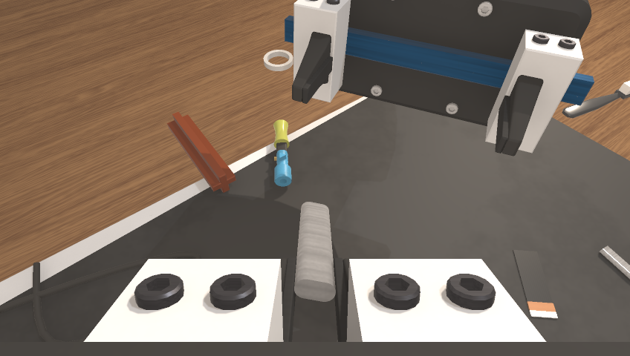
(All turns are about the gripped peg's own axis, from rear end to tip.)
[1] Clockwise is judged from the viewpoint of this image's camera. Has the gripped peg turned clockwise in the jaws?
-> Yes
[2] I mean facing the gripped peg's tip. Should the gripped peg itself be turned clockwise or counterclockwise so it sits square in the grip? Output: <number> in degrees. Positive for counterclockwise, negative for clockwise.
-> -11.8
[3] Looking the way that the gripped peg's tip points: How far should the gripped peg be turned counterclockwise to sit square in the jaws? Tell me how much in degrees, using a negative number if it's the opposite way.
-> +11.8
